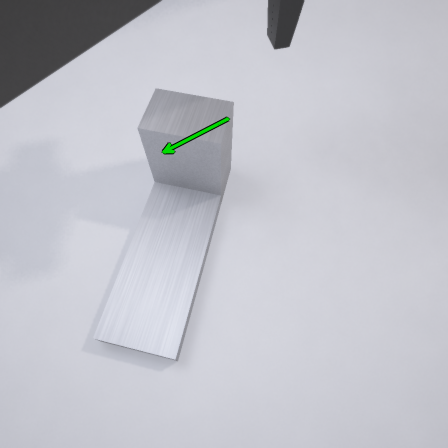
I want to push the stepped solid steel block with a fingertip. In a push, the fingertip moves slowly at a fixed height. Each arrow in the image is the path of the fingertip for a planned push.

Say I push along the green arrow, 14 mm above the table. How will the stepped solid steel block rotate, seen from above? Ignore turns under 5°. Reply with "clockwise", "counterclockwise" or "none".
counterclockwise
